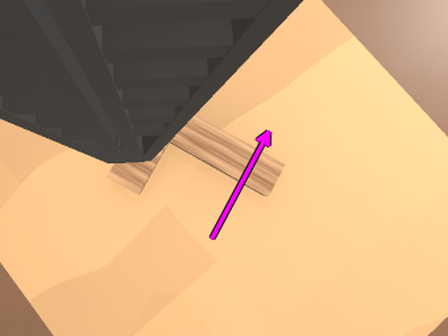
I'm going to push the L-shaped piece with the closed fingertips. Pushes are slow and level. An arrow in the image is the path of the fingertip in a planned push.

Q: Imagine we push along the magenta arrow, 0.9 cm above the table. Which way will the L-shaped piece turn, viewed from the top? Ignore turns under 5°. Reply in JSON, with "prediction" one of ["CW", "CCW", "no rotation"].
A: {"prediction": "CCW"}
